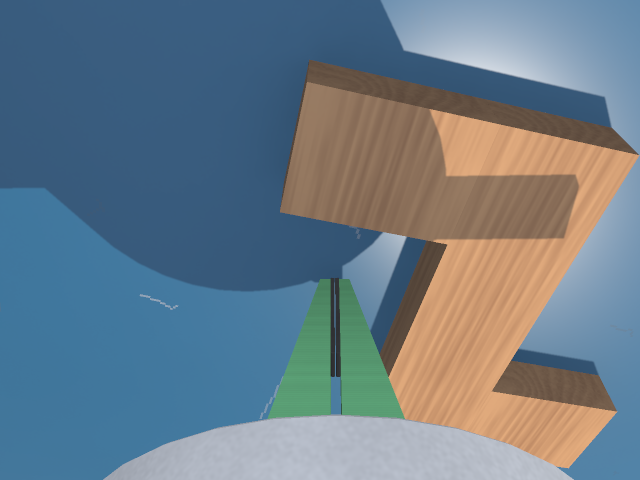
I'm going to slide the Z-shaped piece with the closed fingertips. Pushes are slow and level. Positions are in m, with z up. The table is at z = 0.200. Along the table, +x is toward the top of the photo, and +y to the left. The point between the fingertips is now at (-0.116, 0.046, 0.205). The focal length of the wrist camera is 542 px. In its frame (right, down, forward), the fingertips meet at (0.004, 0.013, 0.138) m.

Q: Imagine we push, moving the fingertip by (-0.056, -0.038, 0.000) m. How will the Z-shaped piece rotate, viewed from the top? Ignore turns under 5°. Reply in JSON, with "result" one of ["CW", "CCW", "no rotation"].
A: {"result": "CCW"}
